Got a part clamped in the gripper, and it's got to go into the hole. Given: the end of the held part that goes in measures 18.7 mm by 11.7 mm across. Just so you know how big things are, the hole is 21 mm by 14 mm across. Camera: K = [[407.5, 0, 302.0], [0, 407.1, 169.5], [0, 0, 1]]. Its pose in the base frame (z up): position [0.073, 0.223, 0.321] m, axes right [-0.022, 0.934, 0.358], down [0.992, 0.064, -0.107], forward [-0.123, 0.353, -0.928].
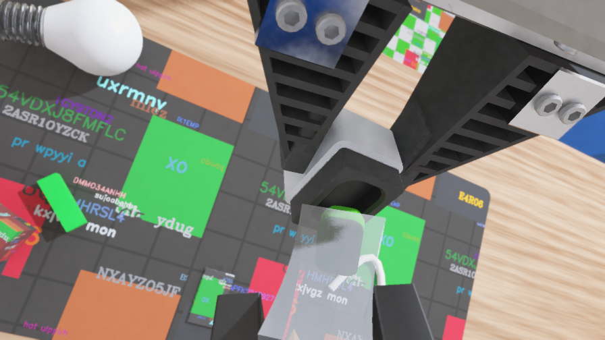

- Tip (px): (342,226)
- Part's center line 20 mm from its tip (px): (331,283)
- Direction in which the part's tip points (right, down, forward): [0.22, -0.58, 0.78]
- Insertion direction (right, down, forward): [-0.07, -0.74, 0.66]
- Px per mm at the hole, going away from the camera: 2.0
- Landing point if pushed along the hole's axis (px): (340,212)
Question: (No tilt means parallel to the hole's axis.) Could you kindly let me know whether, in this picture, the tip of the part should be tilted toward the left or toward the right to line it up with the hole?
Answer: The tip should be tilted toward the left.
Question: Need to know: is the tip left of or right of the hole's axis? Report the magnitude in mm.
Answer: 2 mm left
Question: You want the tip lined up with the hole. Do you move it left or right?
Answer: Right
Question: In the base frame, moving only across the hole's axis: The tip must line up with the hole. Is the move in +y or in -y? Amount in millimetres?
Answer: 1 mm +y
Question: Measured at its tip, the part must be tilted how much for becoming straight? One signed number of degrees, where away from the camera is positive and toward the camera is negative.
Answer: -14.3°
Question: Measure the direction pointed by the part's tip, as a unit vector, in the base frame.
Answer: [-0.68, 0.44, -0.58]
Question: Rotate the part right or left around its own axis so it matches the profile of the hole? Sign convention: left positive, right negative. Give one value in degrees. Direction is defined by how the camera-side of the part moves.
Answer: -31.6
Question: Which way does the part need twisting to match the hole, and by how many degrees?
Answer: Clockwise, 31.6°
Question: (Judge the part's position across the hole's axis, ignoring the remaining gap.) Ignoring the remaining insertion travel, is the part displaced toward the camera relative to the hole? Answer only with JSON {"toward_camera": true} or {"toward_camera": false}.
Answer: {"toward_camera": false}
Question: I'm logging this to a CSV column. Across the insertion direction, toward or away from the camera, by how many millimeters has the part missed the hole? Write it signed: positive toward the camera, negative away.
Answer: -2
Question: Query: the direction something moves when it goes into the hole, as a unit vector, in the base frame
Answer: [-0.82, 0.12, -0.56]
